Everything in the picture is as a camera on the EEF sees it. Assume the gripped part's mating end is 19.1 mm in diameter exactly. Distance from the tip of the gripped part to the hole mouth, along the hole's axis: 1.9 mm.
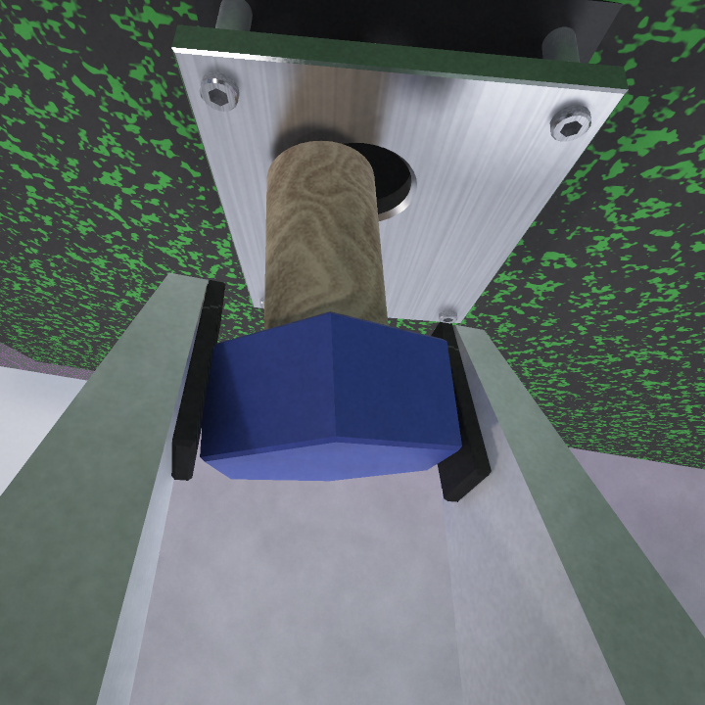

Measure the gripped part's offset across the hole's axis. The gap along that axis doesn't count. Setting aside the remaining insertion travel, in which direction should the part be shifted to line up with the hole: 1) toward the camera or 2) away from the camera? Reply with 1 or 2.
2

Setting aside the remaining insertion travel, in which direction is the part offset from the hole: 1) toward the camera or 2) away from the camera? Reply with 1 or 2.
1

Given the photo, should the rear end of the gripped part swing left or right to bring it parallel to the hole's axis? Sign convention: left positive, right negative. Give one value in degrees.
6

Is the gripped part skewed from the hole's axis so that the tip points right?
no

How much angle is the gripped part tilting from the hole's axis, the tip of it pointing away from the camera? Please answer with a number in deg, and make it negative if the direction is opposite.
2

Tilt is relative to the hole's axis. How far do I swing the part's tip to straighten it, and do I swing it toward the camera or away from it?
2°, toward the camera

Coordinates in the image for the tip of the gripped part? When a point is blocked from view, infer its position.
(320, 183)

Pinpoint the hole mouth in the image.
(357, 187)

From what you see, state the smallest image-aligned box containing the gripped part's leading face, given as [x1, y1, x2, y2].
[266, 141, 374, 217]

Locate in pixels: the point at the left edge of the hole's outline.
(305, 182)

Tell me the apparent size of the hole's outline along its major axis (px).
107 px

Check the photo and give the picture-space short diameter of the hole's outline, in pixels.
72 px

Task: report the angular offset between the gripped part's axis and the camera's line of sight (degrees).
48°

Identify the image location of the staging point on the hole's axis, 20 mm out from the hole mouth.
(352, 283)

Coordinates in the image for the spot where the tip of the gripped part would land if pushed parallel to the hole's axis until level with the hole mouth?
(321, 174)
